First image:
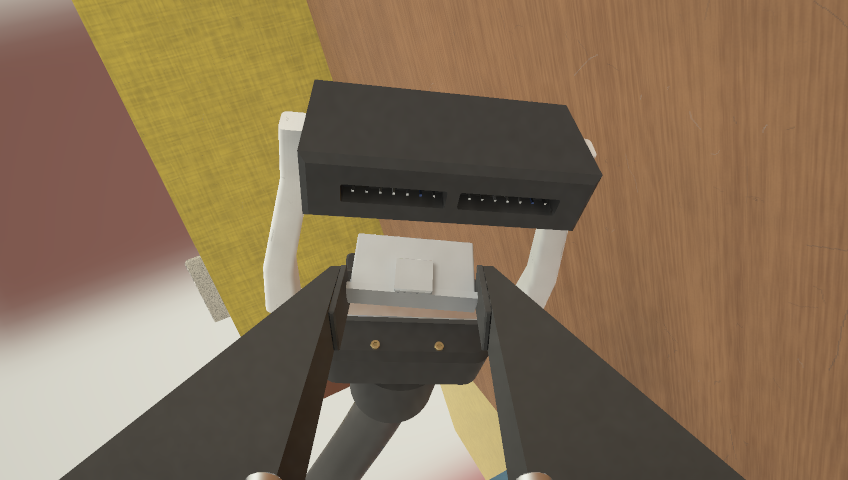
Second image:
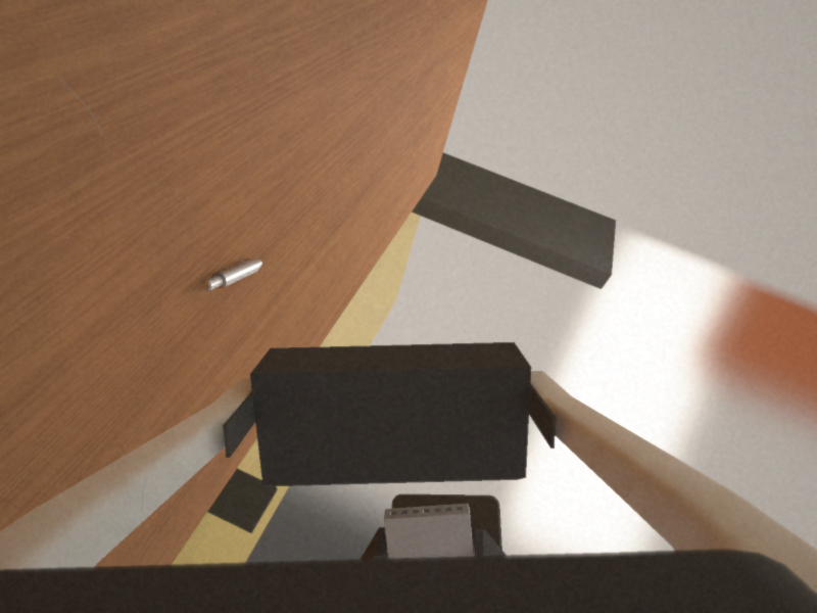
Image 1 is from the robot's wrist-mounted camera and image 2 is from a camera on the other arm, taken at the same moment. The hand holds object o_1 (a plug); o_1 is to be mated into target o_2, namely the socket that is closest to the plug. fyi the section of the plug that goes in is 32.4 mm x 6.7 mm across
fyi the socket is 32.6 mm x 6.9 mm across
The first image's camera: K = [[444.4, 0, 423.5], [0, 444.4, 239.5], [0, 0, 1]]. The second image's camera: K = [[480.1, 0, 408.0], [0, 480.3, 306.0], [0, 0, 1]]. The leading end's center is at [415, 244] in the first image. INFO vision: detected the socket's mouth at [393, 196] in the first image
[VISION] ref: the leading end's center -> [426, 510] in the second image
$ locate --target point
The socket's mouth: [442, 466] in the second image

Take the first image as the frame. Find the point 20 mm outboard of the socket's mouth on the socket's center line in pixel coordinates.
[394, 244]
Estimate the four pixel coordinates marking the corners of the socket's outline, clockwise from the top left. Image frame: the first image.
[340, 184], [447, 191], [444, 208], [340, 201]
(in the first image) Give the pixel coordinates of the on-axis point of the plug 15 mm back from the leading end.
[412, 289]
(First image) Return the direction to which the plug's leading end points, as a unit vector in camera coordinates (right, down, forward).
[0.04, -0.78, 0.62]
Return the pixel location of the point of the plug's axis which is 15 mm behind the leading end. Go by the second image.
[430, 546]
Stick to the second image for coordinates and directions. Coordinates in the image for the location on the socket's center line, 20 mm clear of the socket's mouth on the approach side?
[442, 511]
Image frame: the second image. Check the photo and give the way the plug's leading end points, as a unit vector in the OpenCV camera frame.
[-0.10, -0.98, -0.17]
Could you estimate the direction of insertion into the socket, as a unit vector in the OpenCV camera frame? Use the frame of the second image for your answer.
[-0.02, -0.97, -0.26]
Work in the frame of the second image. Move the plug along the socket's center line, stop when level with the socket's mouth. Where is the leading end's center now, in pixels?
[425, 469]
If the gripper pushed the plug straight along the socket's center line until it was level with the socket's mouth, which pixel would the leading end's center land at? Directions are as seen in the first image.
[413, 203]
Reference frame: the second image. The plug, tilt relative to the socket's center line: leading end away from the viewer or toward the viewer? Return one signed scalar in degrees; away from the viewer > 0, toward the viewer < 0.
5
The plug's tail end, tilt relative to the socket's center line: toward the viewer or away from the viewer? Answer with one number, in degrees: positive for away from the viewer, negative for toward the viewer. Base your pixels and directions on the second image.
-5
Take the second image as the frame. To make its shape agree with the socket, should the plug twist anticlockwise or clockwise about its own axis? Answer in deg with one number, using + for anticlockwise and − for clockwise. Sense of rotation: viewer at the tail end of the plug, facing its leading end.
-3
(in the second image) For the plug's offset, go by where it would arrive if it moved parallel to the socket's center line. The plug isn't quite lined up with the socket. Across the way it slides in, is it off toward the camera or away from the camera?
toward
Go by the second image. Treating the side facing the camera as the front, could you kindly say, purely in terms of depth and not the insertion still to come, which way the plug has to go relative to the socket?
Toward the back
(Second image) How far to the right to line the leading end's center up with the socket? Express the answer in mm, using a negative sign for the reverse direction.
6.1
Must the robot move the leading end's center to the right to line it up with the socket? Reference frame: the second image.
Yes
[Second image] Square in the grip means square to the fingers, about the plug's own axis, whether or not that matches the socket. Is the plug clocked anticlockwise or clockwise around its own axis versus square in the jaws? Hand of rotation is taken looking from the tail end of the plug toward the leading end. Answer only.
Clockwise
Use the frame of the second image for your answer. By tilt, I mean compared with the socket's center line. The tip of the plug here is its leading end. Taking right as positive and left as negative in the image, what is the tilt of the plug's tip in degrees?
-5°
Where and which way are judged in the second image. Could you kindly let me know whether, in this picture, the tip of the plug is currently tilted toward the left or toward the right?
The tip is tilted toward the left.
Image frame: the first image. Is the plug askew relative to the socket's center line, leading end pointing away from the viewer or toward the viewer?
Toward
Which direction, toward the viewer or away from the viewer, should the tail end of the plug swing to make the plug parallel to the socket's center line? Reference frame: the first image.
Toward
